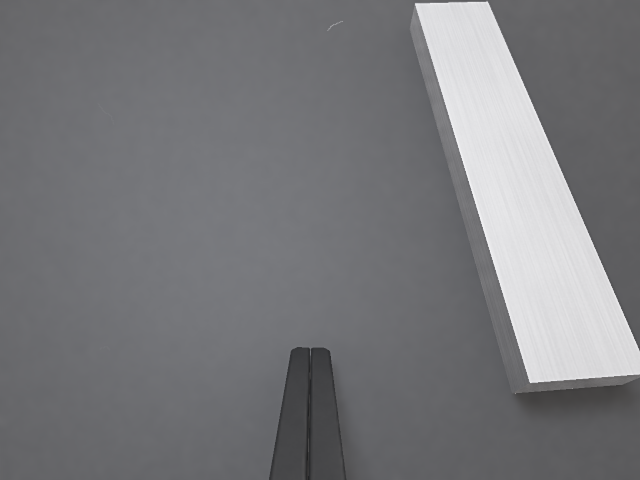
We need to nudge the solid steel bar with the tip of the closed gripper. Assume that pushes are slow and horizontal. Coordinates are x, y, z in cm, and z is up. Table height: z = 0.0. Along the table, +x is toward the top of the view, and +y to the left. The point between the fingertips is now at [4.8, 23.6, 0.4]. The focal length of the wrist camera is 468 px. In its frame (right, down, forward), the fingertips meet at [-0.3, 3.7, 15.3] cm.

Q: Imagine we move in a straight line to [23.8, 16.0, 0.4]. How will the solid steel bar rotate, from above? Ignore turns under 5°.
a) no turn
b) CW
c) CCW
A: b
